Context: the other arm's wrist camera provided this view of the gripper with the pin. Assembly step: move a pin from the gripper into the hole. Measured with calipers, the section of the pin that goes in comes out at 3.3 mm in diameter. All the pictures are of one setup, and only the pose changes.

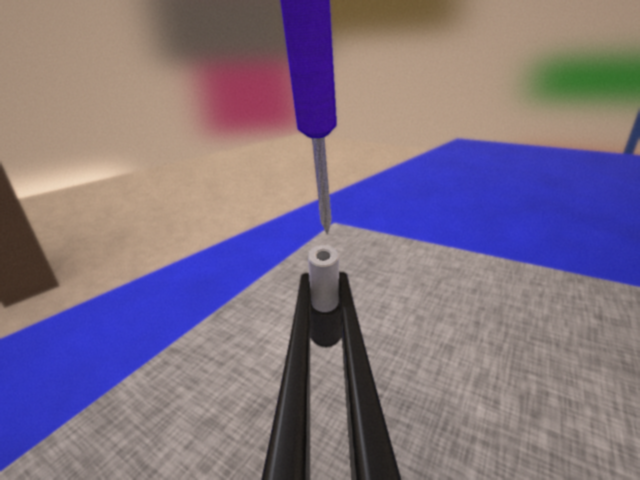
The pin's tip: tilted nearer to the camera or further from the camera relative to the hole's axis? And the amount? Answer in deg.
nearer, 5°

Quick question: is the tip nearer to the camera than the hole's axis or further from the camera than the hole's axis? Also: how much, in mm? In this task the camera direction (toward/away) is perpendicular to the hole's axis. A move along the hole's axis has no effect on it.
further, 3.3 mm

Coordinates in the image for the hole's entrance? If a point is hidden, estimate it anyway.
(323, 254)

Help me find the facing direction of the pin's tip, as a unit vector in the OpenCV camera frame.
[0.09, 0.79, 0.61]

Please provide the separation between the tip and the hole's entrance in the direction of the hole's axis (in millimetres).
5.2 mm

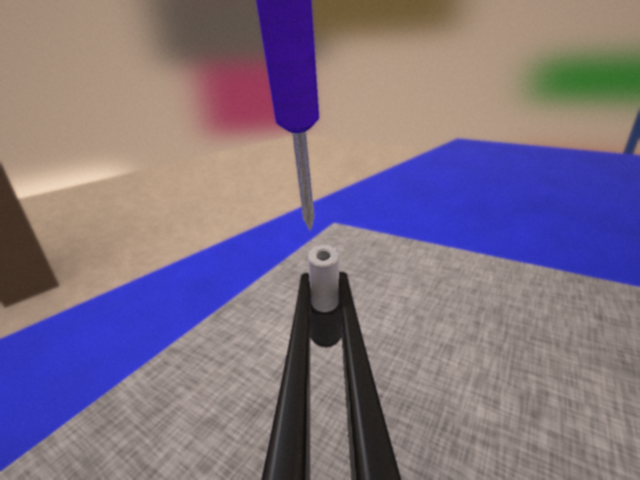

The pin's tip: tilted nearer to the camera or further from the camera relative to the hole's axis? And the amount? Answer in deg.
further, 1°

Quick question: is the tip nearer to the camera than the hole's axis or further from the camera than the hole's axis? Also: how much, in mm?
further, 0.6 mm

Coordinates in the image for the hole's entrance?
(323, 254)

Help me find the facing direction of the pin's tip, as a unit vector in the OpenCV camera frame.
[0.06, 0.73, 0.68]

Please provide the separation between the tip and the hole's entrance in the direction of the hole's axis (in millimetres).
9.5 mm

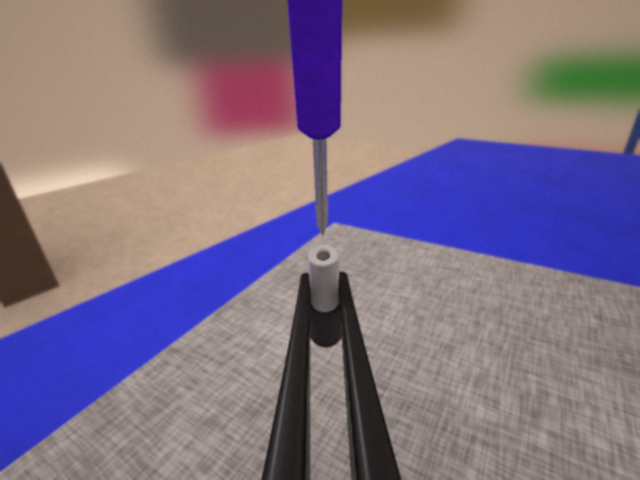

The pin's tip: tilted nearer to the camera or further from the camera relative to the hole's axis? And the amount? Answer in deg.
0°

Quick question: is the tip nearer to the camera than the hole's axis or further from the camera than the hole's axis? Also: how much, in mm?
0.0 mm

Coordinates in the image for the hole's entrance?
(323, 254)

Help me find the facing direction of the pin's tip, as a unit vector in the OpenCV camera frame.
[0.03, 0.74, 0.67]

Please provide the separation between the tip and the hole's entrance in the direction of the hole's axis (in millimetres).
7.8 mm

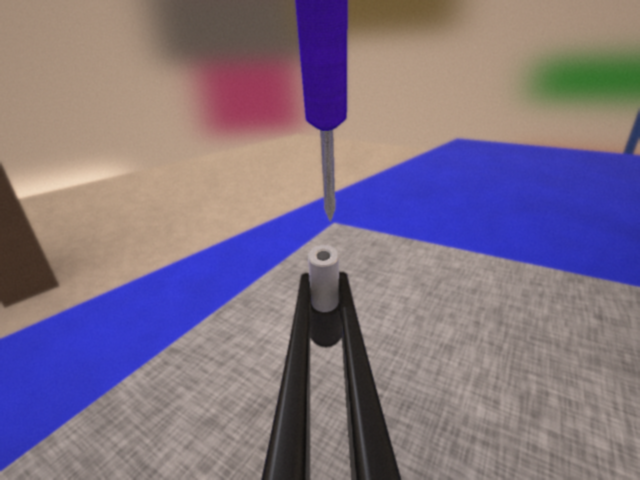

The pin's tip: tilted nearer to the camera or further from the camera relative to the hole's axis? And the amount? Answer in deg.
further, 3°

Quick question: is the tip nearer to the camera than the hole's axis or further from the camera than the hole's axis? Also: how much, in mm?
further, 6.2 mm

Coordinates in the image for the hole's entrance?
(323, 254)

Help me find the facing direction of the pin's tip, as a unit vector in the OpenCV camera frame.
[0.05, 0.70, 0.71]

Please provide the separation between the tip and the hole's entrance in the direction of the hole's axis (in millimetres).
8.0 mm

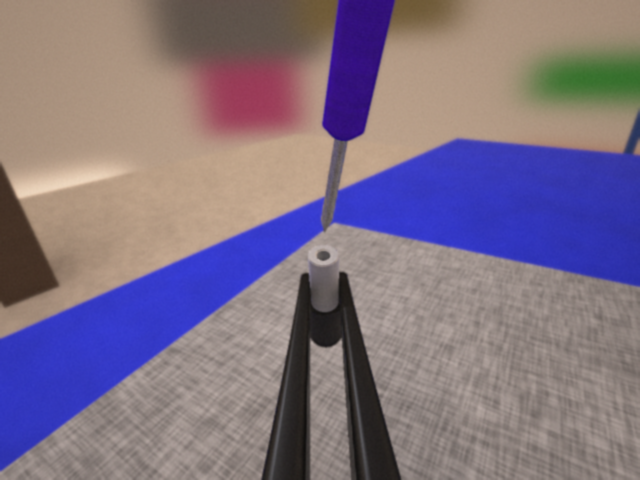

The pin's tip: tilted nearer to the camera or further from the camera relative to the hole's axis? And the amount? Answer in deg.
further, 3°

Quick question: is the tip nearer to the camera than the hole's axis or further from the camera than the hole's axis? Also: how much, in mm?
further, 1.3 mm

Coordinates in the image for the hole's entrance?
(323, 254)

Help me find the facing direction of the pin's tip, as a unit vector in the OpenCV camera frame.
[-0.13, 0.70, 0.70]

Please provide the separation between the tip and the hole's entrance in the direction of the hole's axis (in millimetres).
7.8 mm

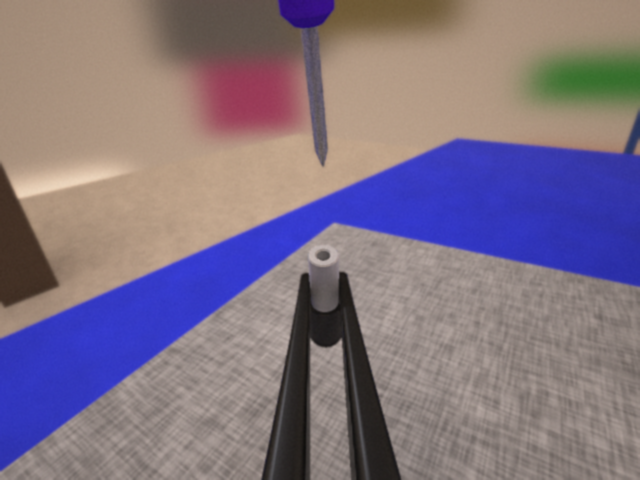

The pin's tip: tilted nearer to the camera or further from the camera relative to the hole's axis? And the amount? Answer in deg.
further, 3°

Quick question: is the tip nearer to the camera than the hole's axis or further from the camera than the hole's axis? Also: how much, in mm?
further, 1.0 mm

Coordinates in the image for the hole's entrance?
(323, 254)

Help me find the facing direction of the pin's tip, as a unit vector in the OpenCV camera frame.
[0.09, 0.69, 0.71]

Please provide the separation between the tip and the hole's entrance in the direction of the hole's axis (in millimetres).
29.6 mm

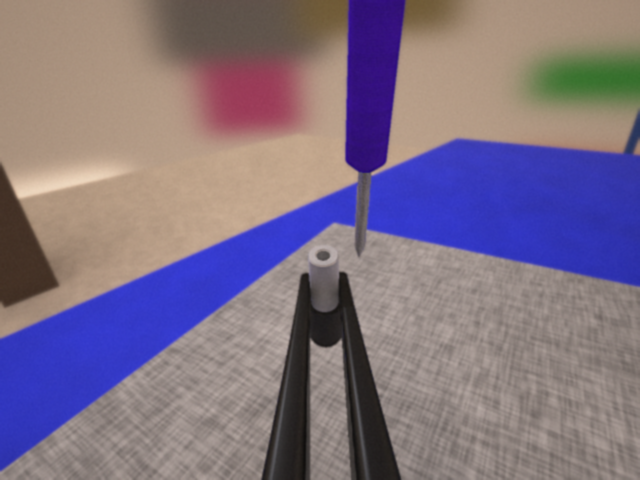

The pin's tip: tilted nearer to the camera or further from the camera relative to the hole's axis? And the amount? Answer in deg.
further, 1°

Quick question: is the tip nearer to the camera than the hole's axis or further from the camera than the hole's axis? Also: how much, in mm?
nearer, 0.9 mm

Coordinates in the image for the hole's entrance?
(323, 254)

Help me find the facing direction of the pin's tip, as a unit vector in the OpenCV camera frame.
[0.03, 0.73, 0.68]

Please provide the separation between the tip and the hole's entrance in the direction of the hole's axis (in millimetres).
0.2 mm

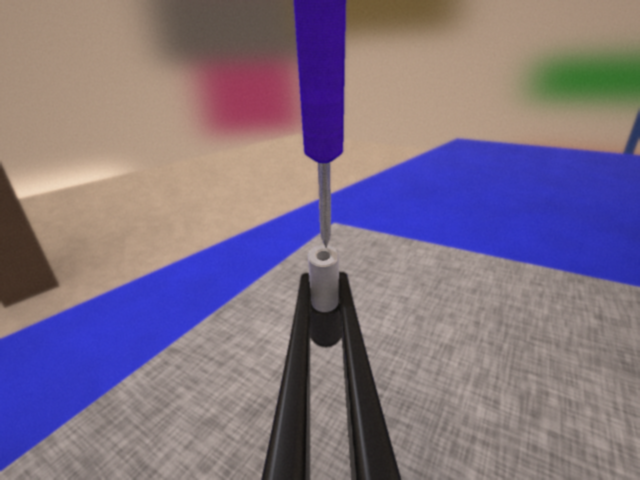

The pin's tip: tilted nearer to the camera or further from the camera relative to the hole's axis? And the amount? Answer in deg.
0°

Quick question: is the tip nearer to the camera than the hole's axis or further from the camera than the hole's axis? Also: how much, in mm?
further, 3.0 mm

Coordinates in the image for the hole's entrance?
(323, 254)

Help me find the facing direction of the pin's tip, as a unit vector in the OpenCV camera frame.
[0.03, 0.74, 0.67]

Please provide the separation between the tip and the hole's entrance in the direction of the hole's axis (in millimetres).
0.1 mm
